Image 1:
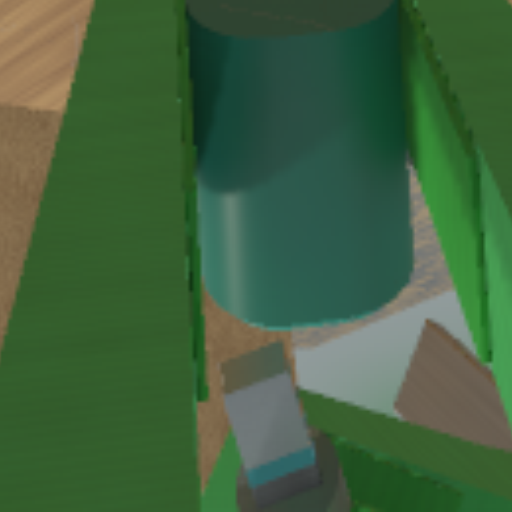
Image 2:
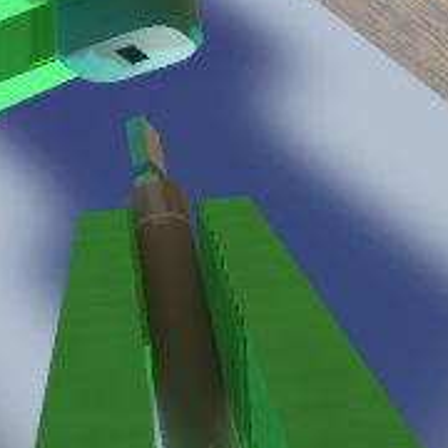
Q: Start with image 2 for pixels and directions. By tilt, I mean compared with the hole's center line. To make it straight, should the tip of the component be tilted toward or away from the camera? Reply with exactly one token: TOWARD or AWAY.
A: TOWARD
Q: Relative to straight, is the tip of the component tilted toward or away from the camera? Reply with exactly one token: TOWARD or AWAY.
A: AWAY
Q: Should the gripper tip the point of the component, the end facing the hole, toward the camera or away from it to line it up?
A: Toward the camera
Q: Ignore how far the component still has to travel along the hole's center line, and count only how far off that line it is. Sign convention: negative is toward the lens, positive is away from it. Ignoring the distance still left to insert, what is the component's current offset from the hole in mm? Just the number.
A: 5.7
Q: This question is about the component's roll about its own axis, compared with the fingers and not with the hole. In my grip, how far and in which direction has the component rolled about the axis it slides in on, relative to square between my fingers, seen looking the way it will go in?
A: 28° counterclockwise
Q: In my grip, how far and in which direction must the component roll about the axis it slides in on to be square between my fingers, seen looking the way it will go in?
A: 28° clockwise
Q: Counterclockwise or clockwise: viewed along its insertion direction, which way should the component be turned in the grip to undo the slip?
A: It should be turned clockwise in the grip.
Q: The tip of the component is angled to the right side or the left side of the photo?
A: It is angled to the left side.
